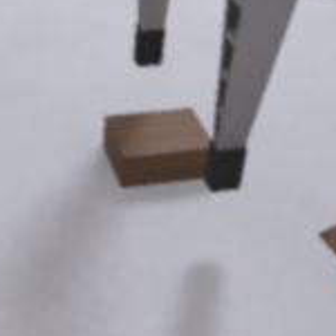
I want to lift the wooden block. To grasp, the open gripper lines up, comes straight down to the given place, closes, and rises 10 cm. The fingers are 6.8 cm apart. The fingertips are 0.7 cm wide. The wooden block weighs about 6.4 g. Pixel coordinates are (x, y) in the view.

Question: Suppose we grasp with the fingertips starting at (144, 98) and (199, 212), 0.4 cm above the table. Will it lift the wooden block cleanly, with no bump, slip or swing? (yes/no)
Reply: yes
